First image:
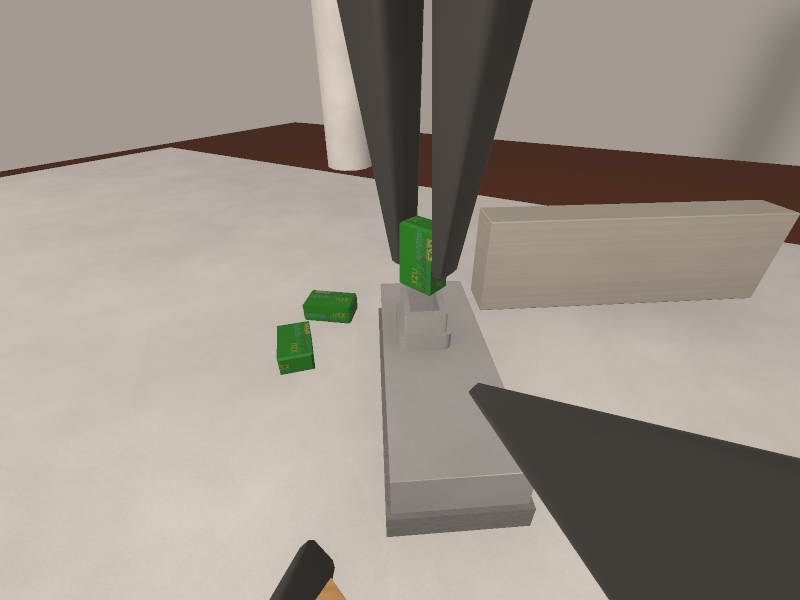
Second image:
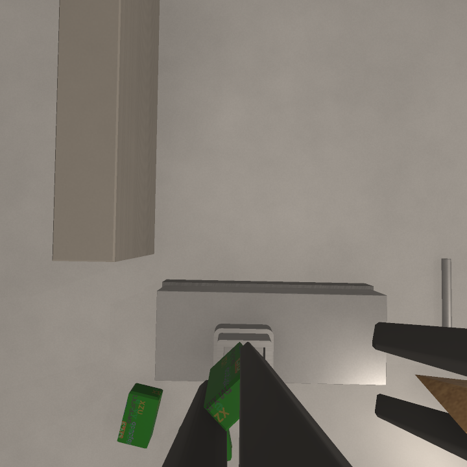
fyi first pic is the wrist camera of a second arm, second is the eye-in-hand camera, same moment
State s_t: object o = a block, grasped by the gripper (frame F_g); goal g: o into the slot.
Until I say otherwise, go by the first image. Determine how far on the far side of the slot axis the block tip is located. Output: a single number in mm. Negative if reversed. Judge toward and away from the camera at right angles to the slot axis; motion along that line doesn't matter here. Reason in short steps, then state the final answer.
The first image: leading end at (422, 286), slot at (422, 299)
The second image: leading end at (233, 363), slot at (244, 360)
Let g be the gap along the axis, d the offset away from the first image's camera, and s the offset to the right in the first image
s ≈ -0.3 mm
In the first image it looks 5.3 mm out along the axis: 0.84 g + 0.54 d = 5.3
In the second image it looks -4.3 mm across the axis (right is positive): -0.97 d + 0.24 s = -4.3
Solving: g = 3.5 mm, d = 4.4 mm
So: 4.4
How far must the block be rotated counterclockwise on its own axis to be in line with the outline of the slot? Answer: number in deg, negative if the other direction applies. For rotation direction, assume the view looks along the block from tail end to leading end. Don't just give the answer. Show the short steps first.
Across its leading end, its midline runs from (409, 280) to (436, 292)
Matched to the slot, that would run from (420, 277) to (424, 295)
So it's rolled about 44° counterclockwise
So: -44
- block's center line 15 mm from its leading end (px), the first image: (423, 252)
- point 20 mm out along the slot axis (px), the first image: (424, 254)
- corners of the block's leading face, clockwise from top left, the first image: (403, 284), (415, 276), (442, 288), (429, 296)
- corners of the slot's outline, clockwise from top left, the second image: (223, 346), (265, 347), (264, 375), (223, 374)
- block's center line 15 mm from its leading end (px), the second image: (233, 382)
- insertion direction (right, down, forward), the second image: [0.00, 0.02, 1.00]
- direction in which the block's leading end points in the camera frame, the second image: [0.00, 0.02, 1.00]
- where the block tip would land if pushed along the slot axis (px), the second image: (233, 359)
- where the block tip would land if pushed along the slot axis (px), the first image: (422, 293)
